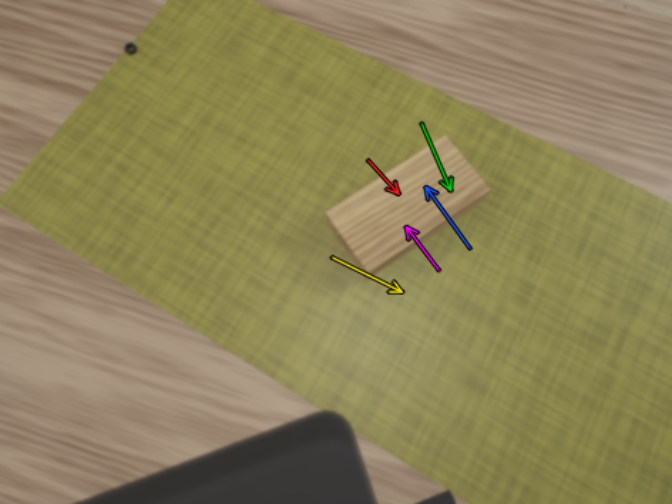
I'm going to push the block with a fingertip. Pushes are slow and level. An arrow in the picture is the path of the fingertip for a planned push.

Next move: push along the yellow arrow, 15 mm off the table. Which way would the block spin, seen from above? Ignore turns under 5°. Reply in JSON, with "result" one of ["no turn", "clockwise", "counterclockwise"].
{"result": "counterclockwise"}
